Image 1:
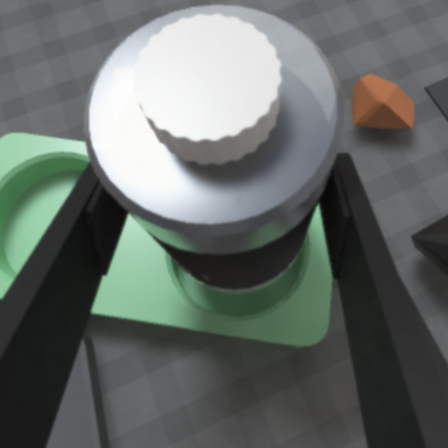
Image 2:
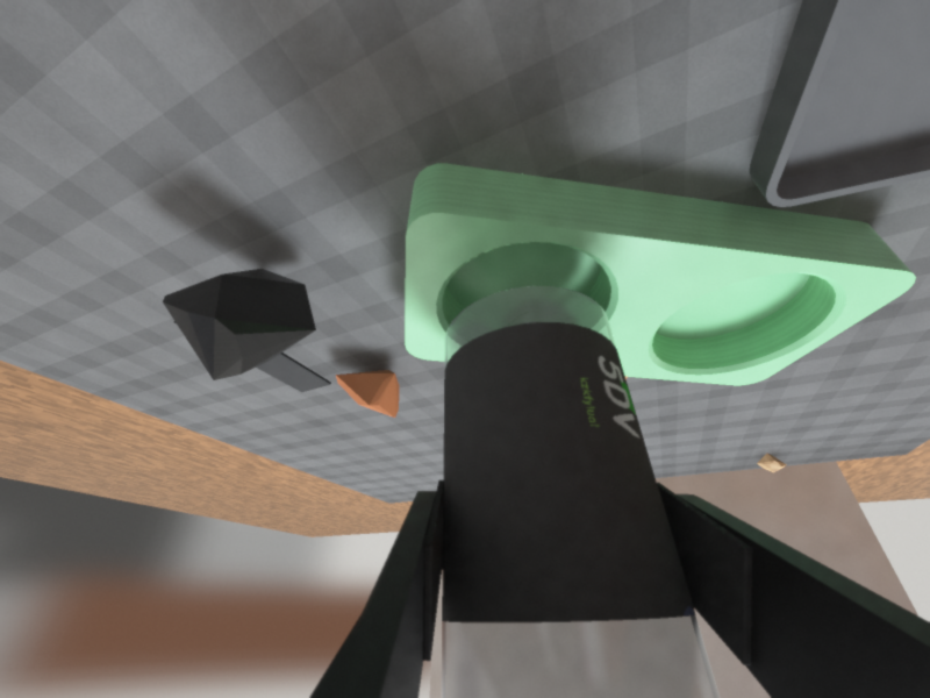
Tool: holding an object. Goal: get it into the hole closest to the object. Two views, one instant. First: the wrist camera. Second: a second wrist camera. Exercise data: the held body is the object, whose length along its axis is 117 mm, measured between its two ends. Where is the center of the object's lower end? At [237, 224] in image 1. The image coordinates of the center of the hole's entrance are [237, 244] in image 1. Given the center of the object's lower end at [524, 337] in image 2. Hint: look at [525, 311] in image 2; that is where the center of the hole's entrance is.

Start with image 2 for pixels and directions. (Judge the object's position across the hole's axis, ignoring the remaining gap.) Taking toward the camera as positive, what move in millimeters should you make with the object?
7.6 mm

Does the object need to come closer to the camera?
Yes.

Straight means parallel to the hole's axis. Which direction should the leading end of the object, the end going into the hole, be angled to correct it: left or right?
right

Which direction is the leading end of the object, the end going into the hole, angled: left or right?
left

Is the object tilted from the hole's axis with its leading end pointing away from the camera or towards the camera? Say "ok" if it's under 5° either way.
ok

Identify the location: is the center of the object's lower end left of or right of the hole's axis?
left
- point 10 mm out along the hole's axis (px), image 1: [237, 239]
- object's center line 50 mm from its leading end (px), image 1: [229, 186]
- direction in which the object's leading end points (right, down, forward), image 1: [0.01, 0.37, 0.93]
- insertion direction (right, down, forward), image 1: [-0.02, 0.37, 0.93]
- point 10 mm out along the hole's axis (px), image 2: [527, 334]
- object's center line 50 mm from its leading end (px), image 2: [543, 475]
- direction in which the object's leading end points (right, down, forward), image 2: [-0.03, -0.83, 0.56]
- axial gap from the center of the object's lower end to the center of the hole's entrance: 6.0 mm
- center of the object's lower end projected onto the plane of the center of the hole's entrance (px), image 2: [523, 324]
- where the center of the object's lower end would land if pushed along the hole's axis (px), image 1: [237, 228]
